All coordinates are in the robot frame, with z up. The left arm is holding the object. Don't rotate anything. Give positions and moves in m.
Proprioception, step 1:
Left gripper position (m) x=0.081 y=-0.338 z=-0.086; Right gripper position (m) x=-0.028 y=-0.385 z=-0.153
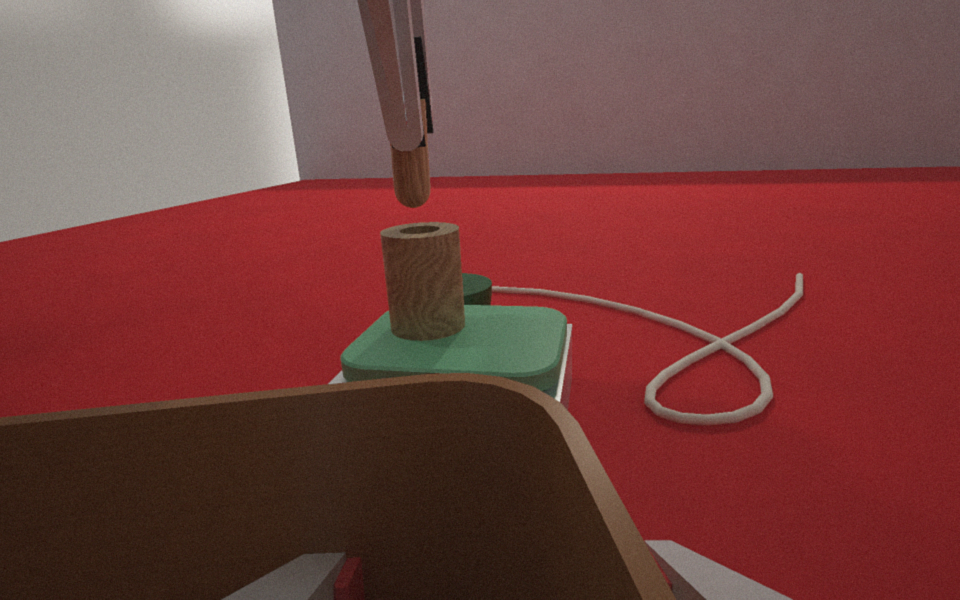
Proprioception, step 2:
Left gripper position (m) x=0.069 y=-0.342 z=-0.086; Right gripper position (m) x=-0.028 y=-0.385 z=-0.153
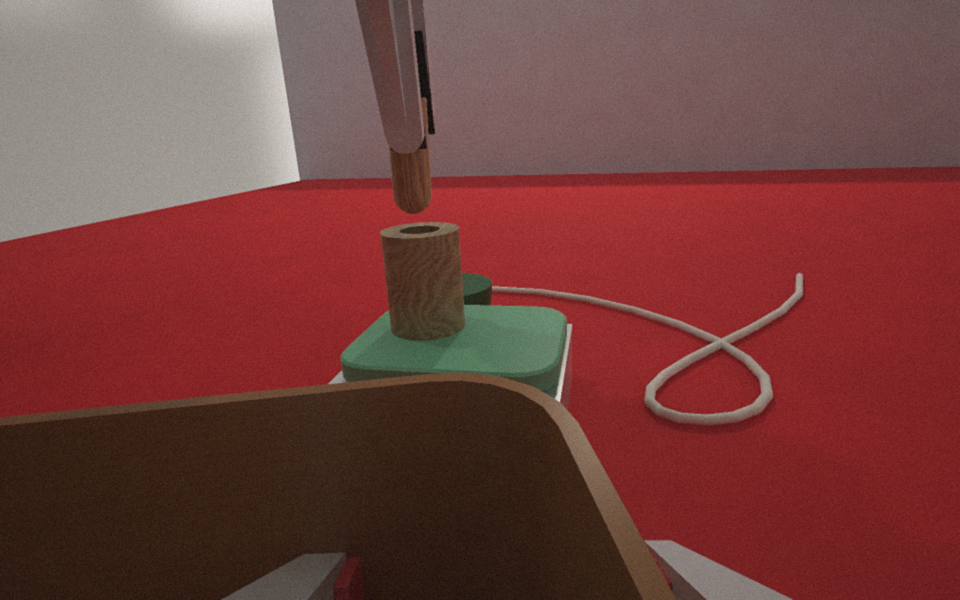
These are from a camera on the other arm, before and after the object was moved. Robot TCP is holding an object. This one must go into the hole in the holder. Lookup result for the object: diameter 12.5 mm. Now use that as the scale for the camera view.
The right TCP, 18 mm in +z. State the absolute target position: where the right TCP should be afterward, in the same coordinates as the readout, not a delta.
x=-0.028 y=-0.385 z=-0.135
